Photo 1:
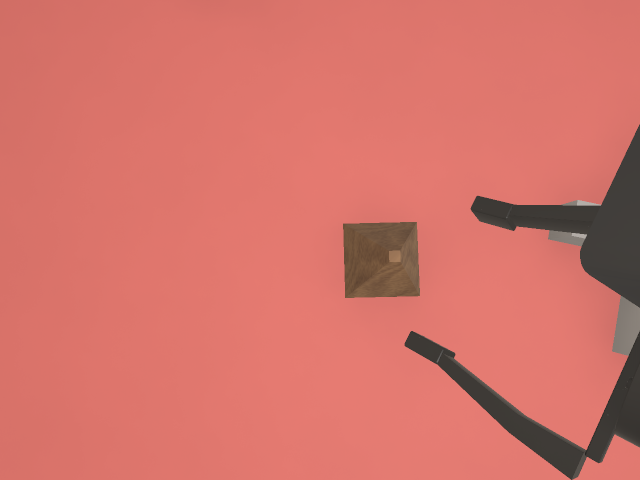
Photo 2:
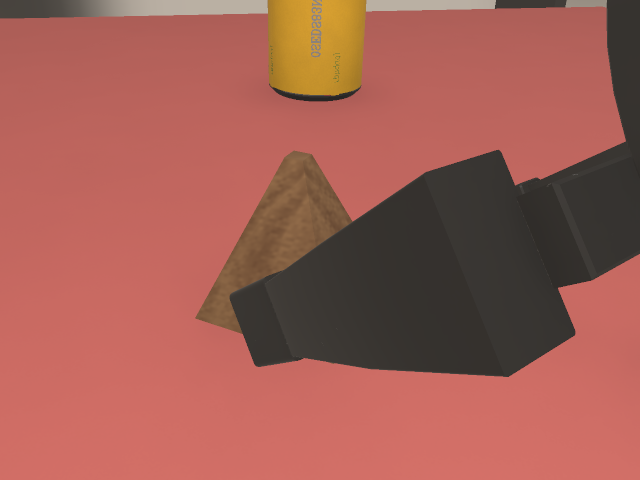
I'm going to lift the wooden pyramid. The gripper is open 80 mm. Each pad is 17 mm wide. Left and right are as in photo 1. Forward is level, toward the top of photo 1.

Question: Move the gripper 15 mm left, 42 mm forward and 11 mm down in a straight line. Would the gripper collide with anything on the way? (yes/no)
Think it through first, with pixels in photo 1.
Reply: Path of the gripper's tip: (446, 273) to (416, 208)
Height above the table: 28 mm to 18 mm
After 33 mm, a finger hits the wooden pyramid at (403, 287).
Answer: yes
